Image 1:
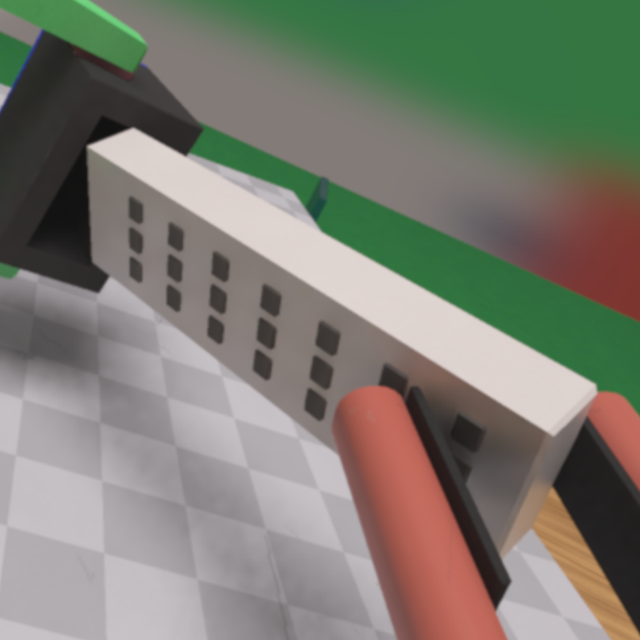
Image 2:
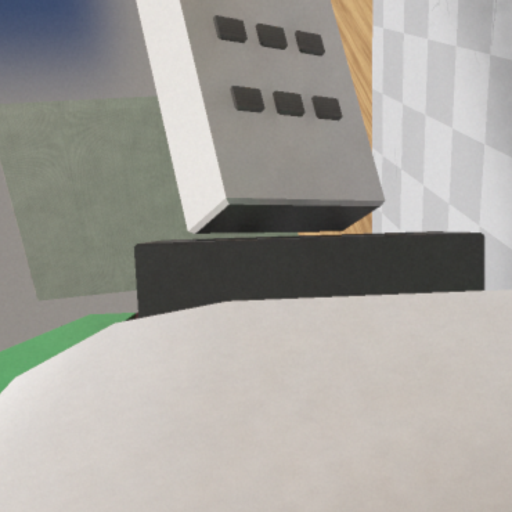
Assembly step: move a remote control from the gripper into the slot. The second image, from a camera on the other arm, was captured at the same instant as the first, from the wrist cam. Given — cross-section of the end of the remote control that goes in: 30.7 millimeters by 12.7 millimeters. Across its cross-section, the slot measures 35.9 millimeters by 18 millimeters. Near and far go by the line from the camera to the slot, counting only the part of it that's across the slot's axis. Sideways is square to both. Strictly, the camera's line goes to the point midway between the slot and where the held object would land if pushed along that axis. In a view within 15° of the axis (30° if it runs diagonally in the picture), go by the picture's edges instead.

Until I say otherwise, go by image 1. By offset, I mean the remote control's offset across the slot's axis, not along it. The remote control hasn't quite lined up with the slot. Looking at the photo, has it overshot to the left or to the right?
It has overshot to the right.
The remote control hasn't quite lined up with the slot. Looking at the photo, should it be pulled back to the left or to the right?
It should be pulled back to the left.
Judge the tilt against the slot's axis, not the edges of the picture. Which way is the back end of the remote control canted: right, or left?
It's canted right.
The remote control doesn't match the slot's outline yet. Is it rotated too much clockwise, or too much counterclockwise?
It's rotated too much counterclockwise.
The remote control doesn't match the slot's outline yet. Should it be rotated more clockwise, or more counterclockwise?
It should be rotated more clockwise.
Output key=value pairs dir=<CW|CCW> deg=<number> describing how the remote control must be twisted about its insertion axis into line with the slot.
dir=CW deg=33
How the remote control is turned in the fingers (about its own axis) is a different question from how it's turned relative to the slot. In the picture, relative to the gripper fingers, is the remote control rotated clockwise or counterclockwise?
It's rotated counterclockwise.
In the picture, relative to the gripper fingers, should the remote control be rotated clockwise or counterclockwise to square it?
It should be rotated clockwise.
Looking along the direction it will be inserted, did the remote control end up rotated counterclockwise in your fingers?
Yes
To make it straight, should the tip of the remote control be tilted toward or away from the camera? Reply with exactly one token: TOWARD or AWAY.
AWAY
